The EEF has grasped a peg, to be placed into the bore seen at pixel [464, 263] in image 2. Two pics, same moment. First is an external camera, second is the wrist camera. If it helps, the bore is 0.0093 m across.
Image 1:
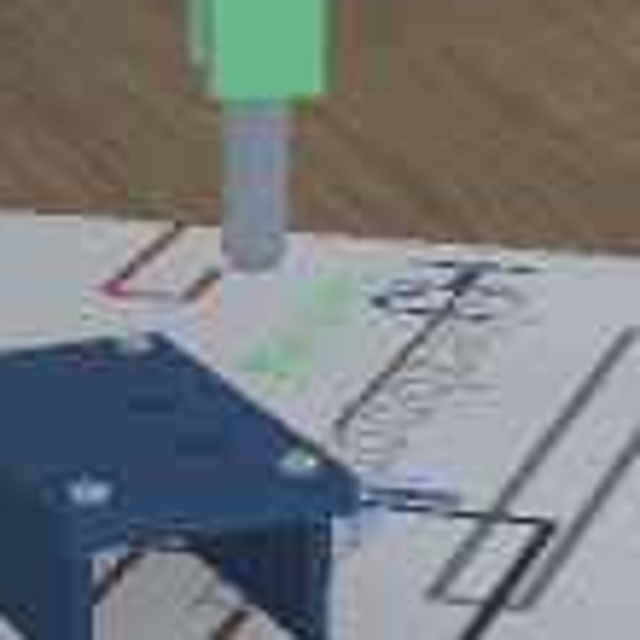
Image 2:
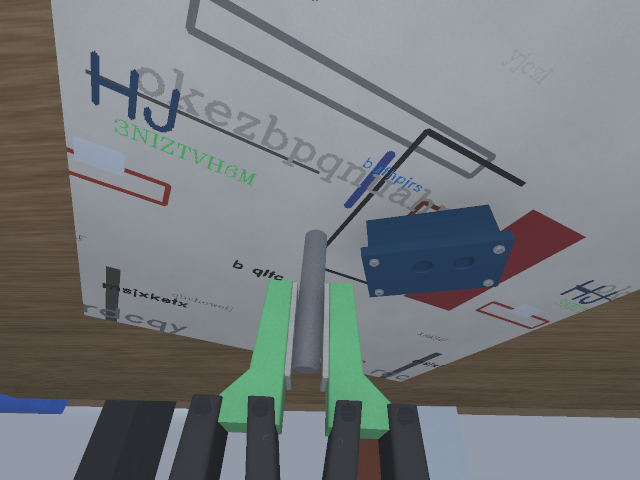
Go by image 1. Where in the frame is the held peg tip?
(253, 265)
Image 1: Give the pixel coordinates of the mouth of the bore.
(191, 444)
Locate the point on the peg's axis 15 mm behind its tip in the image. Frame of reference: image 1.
(256, 163)
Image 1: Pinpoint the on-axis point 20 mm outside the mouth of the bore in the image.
(190, 293)
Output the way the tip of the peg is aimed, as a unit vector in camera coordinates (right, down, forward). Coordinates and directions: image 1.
[0.03, 0.95, 0.30]
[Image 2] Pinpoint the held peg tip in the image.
(316, 234)
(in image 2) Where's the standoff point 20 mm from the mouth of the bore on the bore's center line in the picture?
(475, 301)
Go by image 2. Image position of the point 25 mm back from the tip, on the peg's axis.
(312, 284)
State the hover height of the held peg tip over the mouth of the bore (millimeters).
2.4
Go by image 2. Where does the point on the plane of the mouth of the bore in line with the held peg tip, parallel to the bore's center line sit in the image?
(316, 230)
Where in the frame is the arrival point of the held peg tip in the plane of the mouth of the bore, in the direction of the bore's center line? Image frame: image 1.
(253, 281)
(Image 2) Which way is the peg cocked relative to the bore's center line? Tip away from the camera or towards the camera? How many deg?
2° away
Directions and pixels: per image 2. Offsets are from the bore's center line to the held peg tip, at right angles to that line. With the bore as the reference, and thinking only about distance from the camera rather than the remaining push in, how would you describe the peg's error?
Closer to the camera than the target
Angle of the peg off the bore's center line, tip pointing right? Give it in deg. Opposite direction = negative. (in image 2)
1
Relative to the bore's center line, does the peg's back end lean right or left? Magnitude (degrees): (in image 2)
1° left
